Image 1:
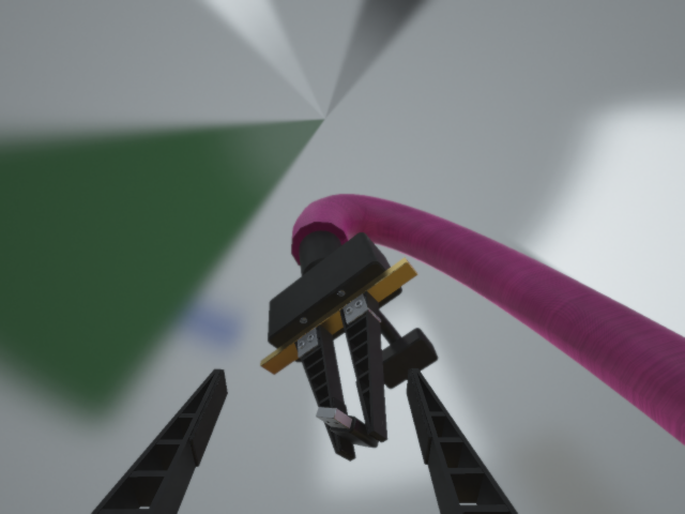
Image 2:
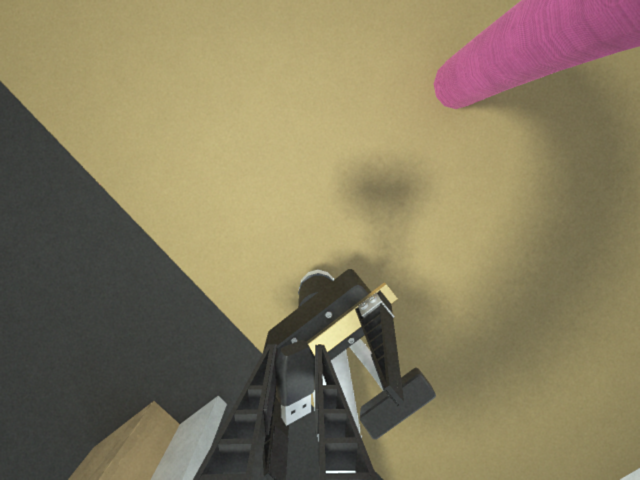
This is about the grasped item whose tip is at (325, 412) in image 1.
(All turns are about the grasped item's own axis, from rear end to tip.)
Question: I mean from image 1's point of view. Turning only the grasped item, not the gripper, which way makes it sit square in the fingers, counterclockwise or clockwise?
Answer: counterclockwise

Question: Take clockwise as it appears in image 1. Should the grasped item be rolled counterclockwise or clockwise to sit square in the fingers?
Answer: counterclockwise

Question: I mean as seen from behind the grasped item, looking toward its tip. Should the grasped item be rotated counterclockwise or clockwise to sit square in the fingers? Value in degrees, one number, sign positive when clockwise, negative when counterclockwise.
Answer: 32

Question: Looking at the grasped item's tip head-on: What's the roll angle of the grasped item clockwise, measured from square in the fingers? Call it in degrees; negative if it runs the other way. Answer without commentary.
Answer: 32
